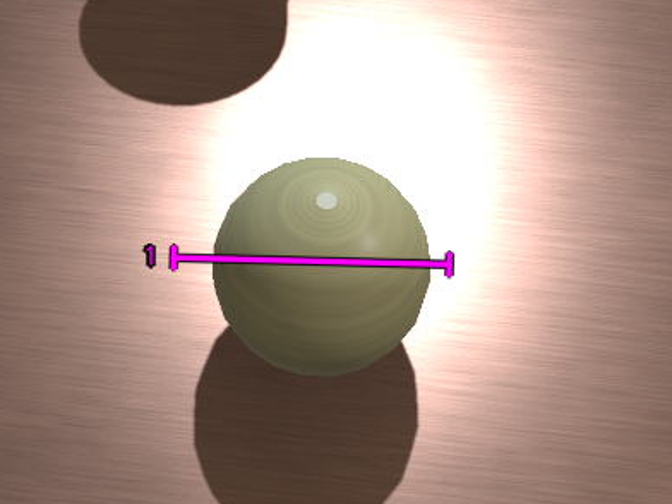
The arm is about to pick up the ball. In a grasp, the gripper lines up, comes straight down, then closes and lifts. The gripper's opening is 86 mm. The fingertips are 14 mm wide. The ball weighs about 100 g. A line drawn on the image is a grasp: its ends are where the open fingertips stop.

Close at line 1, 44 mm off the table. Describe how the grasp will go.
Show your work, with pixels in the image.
Open fingertips: (173, 257) and (449, 264)
Way in: clear.
The fingers overlap it by 25 mm from their tips.
Width at the pads: 66 mm
Once gripped, the pads press on it about 10° from head-on.
Weight: about 100 g
Center of mass: (321, 266), 5 mm horizontally from the middle of where it's gripped
The pads can hold that.
Answer: It's held firmly, and lifts cleanly.
